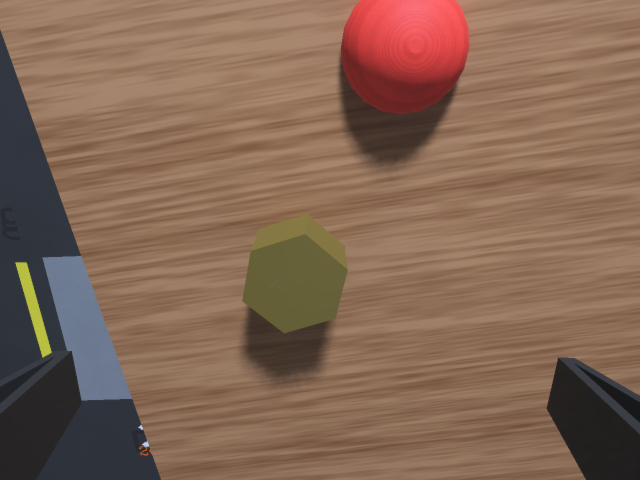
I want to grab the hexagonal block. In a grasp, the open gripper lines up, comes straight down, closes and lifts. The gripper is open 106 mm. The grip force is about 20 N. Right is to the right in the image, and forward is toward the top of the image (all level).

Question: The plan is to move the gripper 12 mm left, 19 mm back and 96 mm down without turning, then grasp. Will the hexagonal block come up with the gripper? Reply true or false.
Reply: true

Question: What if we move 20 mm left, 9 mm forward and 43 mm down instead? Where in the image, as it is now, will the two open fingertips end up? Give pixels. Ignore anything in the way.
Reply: [74, 263] and [423, 268]
